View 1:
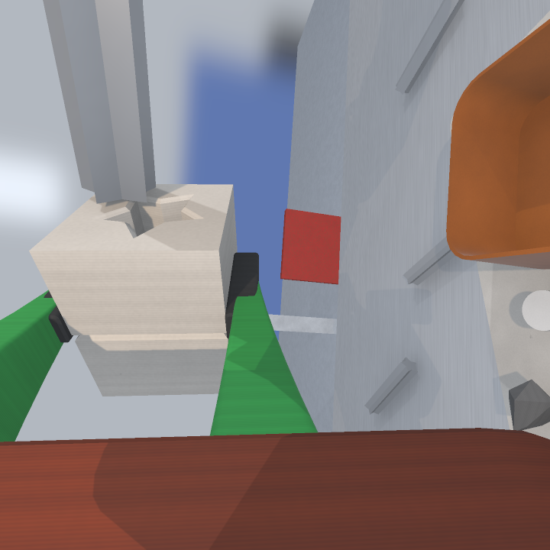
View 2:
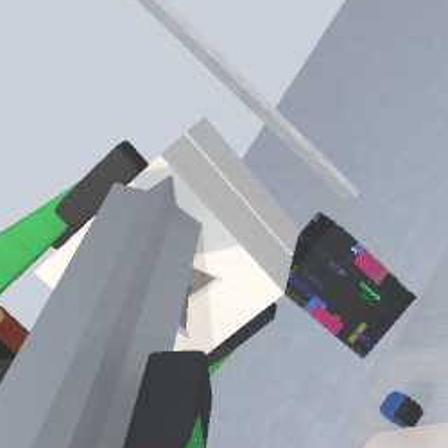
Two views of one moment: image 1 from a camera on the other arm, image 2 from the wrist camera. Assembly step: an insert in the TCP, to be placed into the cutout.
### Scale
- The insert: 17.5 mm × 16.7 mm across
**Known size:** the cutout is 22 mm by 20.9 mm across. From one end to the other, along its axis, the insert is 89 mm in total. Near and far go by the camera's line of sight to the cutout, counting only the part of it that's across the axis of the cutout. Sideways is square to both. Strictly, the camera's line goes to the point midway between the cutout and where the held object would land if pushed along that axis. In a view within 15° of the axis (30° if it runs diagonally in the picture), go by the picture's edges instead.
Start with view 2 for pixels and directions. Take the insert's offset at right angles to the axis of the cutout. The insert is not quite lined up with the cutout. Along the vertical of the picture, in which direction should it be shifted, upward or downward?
Downward
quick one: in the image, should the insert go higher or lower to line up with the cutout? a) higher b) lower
b
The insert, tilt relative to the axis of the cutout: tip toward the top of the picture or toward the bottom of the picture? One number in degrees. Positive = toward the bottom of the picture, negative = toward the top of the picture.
-5
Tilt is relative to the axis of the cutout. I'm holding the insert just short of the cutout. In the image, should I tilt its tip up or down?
Down
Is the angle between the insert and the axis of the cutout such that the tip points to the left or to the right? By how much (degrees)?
5° left
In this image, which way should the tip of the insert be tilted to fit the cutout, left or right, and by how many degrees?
Right, 5 degrees
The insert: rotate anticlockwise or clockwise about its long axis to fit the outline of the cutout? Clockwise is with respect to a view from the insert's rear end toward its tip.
anticlockwise
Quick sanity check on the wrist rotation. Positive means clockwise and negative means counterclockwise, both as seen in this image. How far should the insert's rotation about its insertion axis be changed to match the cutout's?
-14°
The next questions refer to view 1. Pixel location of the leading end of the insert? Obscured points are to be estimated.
(121, 191)
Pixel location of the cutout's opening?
(152, 210)
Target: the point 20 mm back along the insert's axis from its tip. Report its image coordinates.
(109, 104)
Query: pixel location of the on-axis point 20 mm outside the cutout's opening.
(131, 116)
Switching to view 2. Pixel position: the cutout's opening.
(159, 282)
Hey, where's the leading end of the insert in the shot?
(153, 216)
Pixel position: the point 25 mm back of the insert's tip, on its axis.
(132, 271)
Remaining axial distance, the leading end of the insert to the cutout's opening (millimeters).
1 mm
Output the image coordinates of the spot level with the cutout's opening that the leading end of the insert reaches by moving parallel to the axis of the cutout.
(154, 214)
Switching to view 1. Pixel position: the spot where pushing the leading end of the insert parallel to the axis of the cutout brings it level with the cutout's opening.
(122, 195)
